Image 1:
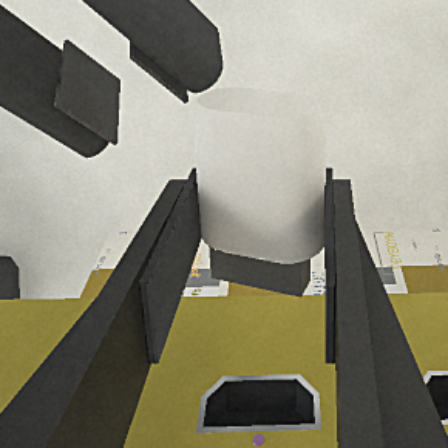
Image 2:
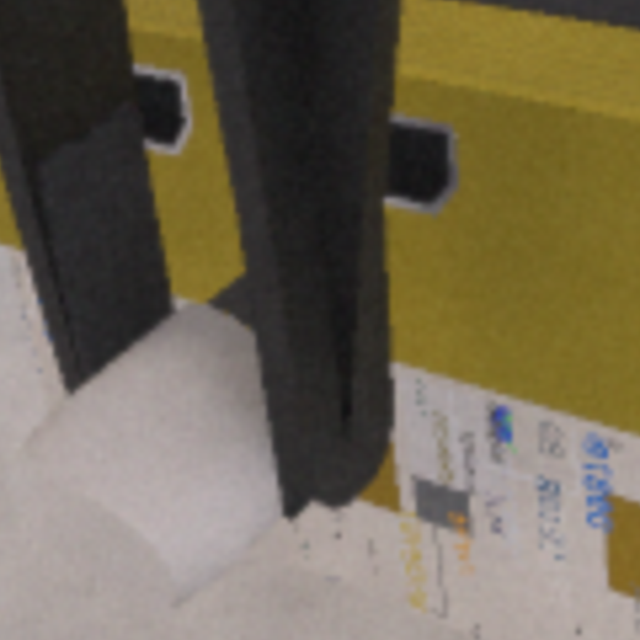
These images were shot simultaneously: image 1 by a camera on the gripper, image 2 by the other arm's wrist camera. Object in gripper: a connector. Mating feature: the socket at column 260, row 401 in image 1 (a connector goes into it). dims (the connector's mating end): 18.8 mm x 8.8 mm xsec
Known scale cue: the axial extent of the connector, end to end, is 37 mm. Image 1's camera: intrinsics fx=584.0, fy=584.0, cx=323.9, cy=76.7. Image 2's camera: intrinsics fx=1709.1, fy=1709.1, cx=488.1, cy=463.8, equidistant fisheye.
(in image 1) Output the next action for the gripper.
Swing the connector's back end 3.1° toward the camera, pivoting on its tip. Roll it 21.4° counterclockwise, as seen from its back end. Move the connector 0.7 mm left and 15.7 mm toward the camera. Then guide it straight in.
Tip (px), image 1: (264,274)
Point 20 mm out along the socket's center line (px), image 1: (260,316)
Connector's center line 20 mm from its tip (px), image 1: (260,184)
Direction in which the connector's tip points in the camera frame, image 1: [0.00, 0.95, 0.31]
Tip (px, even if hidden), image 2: (307,340)
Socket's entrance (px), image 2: (379,157)
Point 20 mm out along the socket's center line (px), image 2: (263,232)
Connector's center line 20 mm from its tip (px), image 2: (193,441)
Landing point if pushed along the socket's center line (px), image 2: (391,278)
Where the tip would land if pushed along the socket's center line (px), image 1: (264,335)

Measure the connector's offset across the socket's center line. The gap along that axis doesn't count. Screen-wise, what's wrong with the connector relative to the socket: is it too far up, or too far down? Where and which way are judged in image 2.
It's too far down on the screen.

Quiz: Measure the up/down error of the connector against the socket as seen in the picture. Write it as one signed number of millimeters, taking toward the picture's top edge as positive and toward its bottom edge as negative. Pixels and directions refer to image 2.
-12.3 mm
